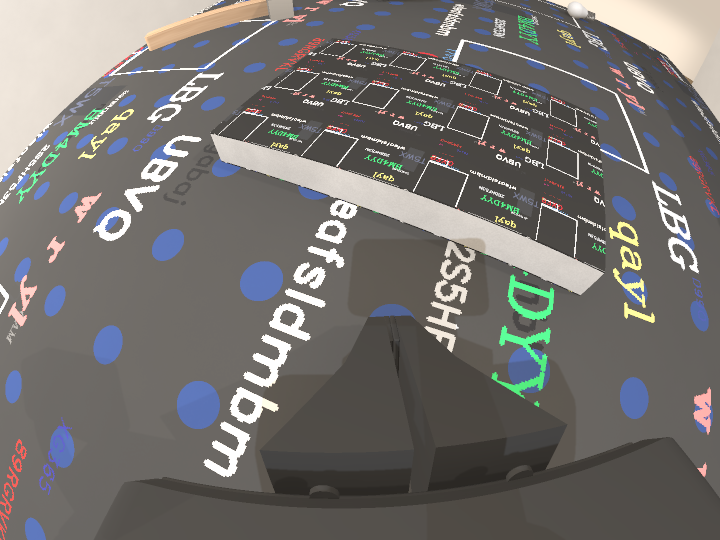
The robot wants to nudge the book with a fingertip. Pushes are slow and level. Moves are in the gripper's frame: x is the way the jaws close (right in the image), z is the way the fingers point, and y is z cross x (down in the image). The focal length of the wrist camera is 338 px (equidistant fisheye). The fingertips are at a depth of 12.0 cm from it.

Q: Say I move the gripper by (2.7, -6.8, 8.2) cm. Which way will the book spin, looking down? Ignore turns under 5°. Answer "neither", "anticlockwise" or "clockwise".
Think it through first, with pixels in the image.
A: The push goes from (389, 335) to (423, 143).
In the image, it goes mostly up.
The center of mass is at (430, 121). Projected to the push's height, it's at (429, 127).
The push's line passes through the center of mass.
Pushing up, through the center of mass, slides it with almost no turn.
Answer: neither
